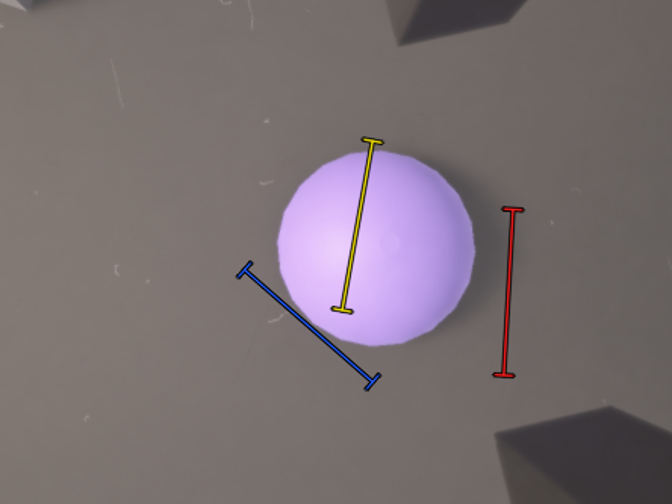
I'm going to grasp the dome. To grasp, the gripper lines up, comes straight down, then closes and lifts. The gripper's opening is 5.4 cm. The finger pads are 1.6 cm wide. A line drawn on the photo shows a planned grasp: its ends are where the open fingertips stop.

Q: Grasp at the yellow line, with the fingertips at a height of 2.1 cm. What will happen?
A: A finger hits the dome on the way in.
